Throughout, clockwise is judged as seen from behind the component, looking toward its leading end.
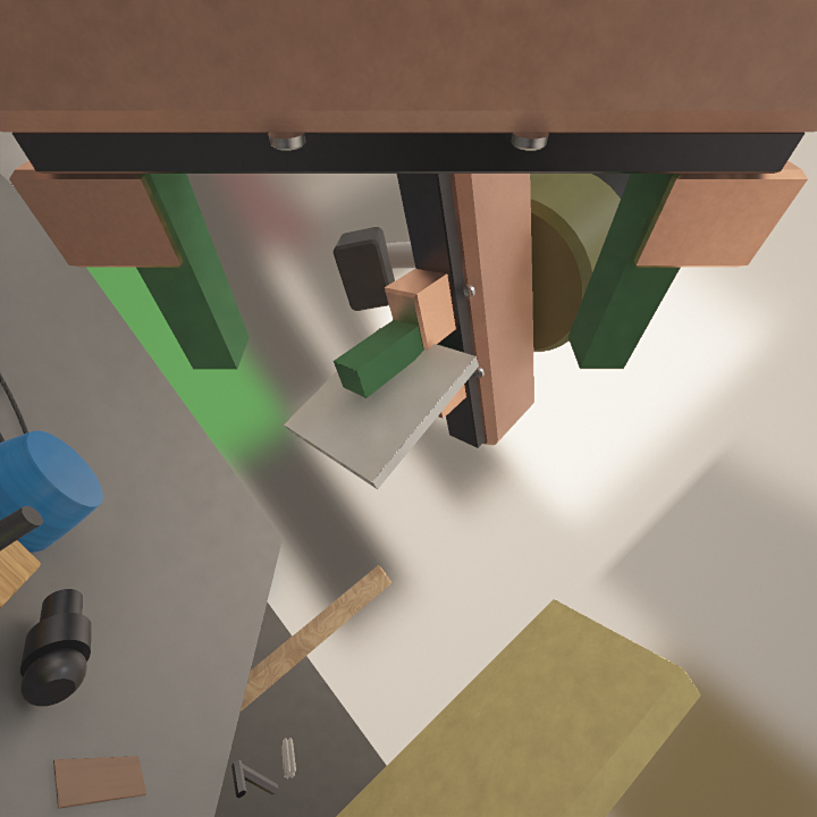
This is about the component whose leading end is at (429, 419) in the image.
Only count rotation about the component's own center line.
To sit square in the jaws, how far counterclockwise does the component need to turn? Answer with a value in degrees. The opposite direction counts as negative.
+11.7
